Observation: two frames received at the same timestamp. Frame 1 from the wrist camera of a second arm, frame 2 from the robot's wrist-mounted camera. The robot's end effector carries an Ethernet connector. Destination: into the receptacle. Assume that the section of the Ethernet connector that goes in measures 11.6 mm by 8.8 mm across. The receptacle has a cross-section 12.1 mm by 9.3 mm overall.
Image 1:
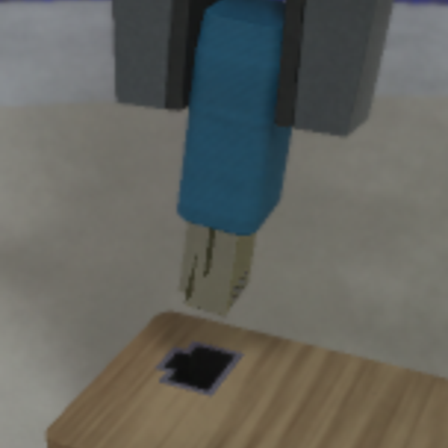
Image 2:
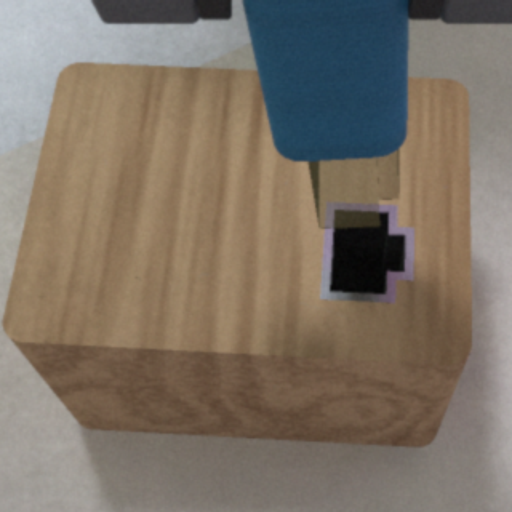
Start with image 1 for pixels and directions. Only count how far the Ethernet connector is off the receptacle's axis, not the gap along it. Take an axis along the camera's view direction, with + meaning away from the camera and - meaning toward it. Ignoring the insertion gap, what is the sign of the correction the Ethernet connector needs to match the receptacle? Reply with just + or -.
+
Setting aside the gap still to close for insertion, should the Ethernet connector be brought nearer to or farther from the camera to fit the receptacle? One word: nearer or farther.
farther
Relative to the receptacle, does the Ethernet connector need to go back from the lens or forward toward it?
Back from the lens, 0.7 mm.
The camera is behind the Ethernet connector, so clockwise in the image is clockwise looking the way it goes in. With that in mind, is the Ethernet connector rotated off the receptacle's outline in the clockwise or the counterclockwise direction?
It's rotated off in the counterclockwise direction.
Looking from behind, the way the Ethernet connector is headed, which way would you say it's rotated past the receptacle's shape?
Counterclockwise.
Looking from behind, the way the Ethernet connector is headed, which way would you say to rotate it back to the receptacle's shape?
Clockwise.
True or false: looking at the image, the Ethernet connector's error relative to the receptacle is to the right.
True
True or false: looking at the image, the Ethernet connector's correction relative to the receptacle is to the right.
False
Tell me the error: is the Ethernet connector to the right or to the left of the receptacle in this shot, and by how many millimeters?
To the right, 1.7 millimeters
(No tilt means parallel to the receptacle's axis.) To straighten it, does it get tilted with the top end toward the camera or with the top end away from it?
Top away
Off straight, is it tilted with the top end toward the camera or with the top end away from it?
Top toward
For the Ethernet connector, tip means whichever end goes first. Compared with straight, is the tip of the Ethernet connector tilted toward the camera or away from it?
The tip is tilted 1.7° away from the camera.
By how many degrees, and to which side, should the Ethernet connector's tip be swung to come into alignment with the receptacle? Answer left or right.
4.9 degrees, right
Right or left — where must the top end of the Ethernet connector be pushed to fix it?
It must be pushed to the left.
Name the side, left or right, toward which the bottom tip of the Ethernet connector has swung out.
left
